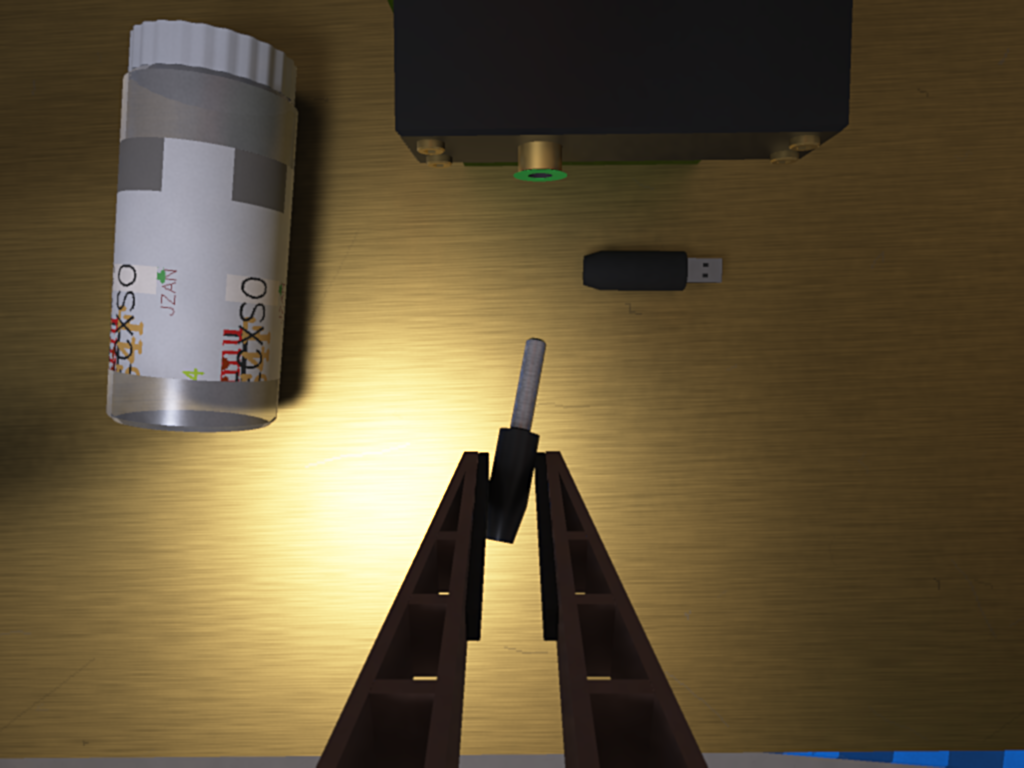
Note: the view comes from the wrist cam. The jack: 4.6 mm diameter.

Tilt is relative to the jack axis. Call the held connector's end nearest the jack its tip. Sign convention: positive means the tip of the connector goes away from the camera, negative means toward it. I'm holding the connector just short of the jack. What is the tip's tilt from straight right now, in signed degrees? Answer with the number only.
16
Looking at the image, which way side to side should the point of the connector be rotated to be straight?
Left
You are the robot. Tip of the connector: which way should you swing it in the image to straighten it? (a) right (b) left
b
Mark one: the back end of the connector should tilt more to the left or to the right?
right
